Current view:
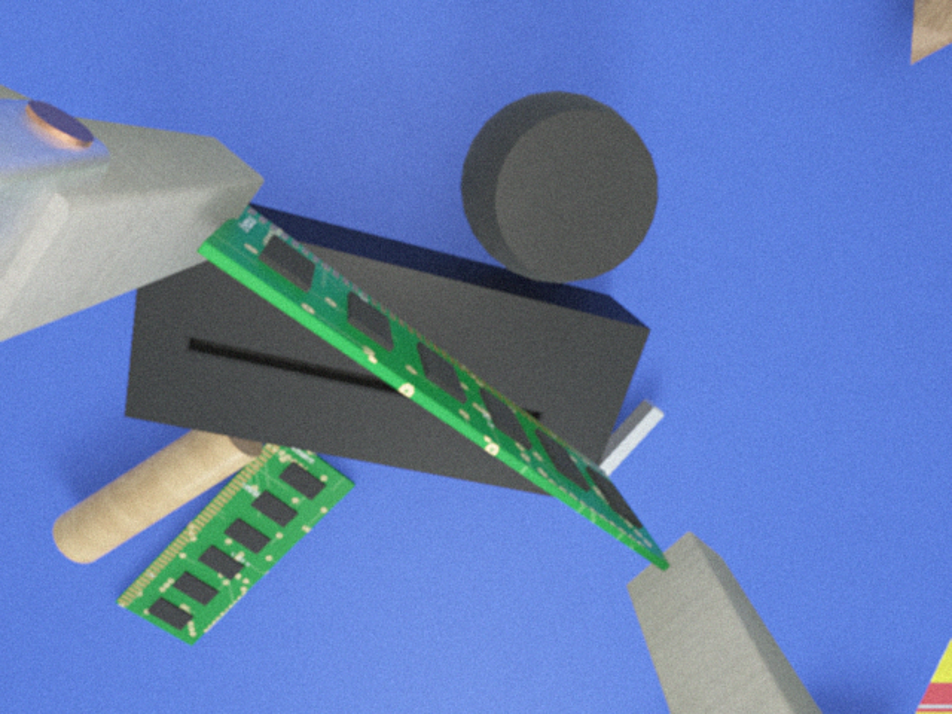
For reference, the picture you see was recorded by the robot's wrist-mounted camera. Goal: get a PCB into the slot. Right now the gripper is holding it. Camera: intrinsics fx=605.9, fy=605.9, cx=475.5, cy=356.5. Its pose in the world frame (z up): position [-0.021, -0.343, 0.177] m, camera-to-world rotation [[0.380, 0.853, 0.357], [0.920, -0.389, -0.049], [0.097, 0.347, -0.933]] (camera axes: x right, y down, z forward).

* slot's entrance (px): x=373, y=383
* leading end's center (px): x=448, y=359
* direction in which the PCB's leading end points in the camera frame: [-0.19, -0.37, 0.91]
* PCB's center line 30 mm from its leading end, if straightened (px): x=460, y=434
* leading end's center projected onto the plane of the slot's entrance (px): x=440, y=307
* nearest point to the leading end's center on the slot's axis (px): x=362, y=454
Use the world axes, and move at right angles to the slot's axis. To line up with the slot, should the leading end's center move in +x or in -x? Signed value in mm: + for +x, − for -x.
+11.2
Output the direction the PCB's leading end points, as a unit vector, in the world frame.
[-0.06, -0.08, -0.99]
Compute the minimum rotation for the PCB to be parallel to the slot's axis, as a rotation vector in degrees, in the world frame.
[5, -4, 0]
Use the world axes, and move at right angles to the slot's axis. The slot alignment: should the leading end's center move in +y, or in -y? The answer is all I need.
-y
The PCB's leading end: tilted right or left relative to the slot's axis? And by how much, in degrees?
left, 6 deg
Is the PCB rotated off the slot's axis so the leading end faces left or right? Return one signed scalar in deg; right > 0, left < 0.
-6
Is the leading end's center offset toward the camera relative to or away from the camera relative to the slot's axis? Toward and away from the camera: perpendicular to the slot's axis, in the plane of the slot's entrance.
toward
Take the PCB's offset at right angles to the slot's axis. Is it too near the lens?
Yes
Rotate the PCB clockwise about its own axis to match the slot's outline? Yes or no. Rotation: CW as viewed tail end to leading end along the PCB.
no
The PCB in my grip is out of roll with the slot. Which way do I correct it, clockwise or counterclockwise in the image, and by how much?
Counterclockwise, by 26°.
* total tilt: 6 deg
